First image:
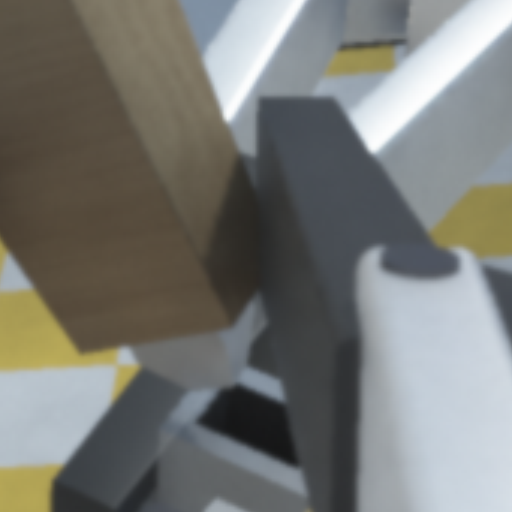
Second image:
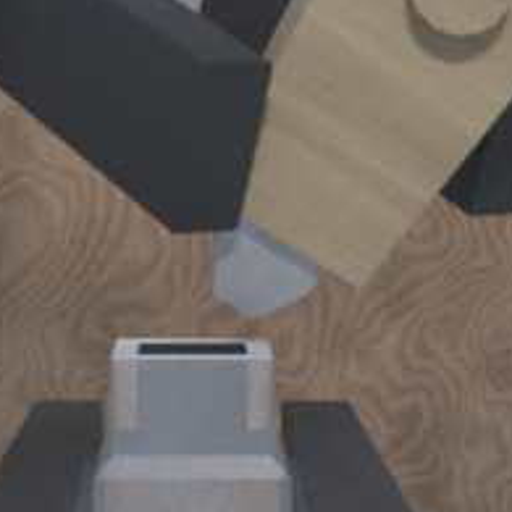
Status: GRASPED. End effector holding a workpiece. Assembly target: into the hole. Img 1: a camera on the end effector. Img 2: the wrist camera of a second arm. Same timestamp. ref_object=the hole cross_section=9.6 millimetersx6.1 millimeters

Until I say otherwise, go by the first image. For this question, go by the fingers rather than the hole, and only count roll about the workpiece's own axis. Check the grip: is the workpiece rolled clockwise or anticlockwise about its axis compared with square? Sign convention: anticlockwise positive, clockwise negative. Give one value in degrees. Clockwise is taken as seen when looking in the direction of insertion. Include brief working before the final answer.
Across its tip, its midline runs from x=200, y=382 to x=240, y=376
Square in the fingers, that would run from x=197, y=389 to x=242, y=369
So it's rolled about 31° clockwise
Final answer: -31
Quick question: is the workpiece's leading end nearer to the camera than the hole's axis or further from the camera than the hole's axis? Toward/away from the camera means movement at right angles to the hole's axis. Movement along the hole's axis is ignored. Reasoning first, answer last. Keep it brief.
The first image: tip at x=220, y=379, hole at x=261, y=422
The second image: tip at x=232, y=304, hole at x=192, y=348
Let g be the gap along the axis, d the offset away from the first image's camera, and s the offset to the right in the first image
s ≈ -3.6 mm
In the first image it looks 3.1 mm out along the axis: 0.7 g + 0.71 d + 0.01 s = 3.1
In the second image it looks 3.9 mm out along the axis: 0.99 g - 0.15 d - 0.07 s = 3.9
Solving: g = 3.8 mm, d = 0.7 mm
Final answer: further
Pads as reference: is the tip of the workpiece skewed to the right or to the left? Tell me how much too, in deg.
right, 28°
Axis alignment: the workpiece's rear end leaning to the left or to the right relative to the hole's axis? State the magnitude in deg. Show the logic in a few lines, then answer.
Tip at x=220, y=379
30 mm back along its center line: x=51, y=68
If it were straight, that would be at x=235, y=80
The difference has a component of 190.3 px to the left
At about 12.97 px/mm, that's 190.3 / 12.97 = 14.7 mm
Its rear end leans asin(14.7 / 30) = 29° that way, so its tip points to the right
Final answer: left, 29°
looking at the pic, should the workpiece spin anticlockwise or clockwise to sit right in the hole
clockwise
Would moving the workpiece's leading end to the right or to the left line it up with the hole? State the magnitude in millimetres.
right, 3.6 mm
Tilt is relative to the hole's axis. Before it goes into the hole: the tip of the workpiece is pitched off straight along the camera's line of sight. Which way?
Toward the lens
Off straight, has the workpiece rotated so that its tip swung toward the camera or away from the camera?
Toward the camera
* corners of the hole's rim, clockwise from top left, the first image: x=228, y=378, x=329, y=422, x=297, y=470, x=193, y=423
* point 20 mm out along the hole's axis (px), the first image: x=274, y=234
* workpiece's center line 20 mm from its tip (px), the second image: x=355, y=112
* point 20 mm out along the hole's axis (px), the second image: x=192, y=120
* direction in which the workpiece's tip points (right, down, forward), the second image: [-0.54, 0.84, 0.07]
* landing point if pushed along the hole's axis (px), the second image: x=232, y=346
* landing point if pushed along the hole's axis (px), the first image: x=218, y=413
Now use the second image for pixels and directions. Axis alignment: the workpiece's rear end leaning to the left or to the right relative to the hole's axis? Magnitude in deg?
right, 32°
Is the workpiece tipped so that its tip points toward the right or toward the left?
Its tip points toward the left.
